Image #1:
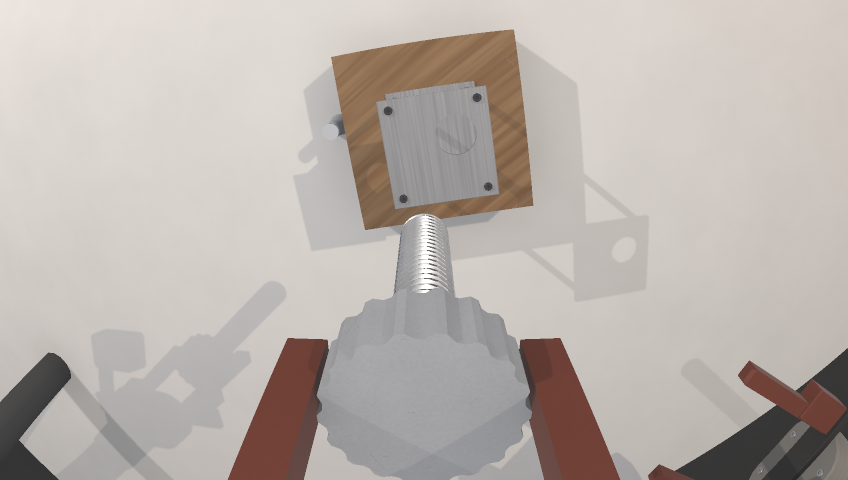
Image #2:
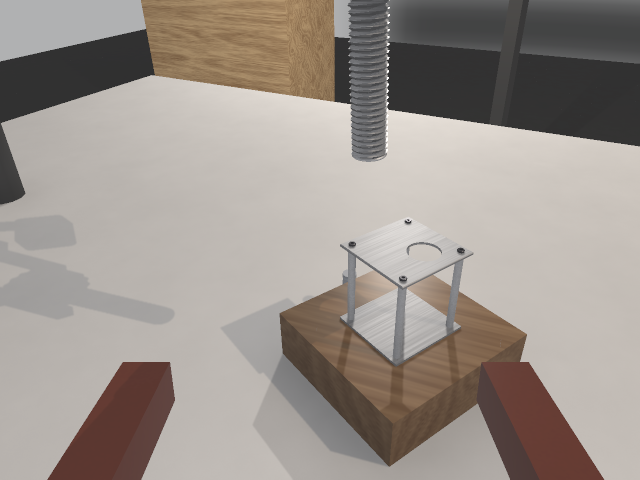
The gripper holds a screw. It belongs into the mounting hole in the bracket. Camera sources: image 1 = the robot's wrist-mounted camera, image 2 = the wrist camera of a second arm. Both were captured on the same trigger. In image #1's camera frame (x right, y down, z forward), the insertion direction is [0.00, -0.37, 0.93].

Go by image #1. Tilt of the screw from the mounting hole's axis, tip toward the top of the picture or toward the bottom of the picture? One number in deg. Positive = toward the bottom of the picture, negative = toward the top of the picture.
-2

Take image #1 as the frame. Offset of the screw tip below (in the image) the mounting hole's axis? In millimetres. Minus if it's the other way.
+31.3

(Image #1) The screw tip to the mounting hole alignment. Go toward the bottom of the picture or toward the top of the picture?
Up

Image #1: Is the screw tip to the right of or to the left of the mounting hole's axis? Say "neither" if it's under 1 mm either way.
Left

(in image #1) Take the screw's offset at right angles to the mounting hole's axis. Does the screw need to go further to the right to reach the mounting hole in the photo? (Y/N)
Y

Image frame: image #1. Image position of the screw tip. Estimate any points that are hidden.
[424, 235]

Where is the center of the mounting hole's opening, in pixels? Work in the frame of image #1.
[456, 134]

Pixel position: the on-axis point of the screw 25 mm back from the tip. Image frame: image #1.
[424, 262]

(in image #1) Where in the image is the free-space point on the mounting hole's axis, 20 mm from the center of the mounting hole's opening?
[458, 141]

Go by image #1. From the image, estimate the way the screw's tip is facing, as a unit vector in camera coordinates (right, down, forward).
[0.00, -0.41, 0.91]

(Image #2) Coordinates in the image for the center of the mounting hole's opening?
[424, 251]

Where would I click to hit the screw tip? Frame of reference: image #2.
[369, 154]

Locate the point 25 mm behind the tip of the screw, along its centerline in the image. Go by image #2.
[369, 109]

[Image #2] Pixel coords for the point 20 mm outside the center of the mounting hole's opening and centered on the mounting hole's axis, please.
[427, 222]

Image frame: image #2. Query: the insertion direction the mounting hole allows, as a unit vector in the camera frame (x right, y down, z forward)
[0.01, 0.84, 0.54]

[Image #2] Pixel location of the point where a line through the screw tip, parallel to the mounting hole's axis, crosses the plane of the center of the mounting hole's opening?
[366, 251]

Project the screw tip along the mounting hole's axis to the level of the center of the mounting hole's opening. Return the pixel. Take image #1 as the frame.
[424, 192]

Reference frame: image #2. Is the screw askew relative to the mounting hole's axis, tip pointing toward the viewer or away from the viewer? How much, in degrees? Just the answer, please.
1° away
